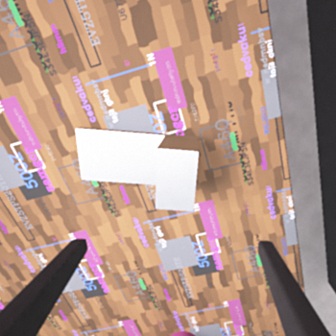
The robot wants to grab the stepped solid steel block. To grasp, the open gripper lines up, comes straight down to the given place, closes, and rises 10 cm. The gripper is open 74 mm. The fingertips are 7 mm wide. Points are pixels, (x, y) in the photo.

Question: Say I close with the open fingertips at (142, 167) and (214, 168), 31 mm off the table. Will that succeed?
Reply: Yes
